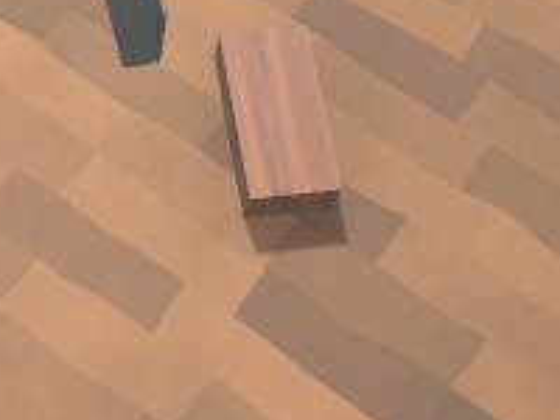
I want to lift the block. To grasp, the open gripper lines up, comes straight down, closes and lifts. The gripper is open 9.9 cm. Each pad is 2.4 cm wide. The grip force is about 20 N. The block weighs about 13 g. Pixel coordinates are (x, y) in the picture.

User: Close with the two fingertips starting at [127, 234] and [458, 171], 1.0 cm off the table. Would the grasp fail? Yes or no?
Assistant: No
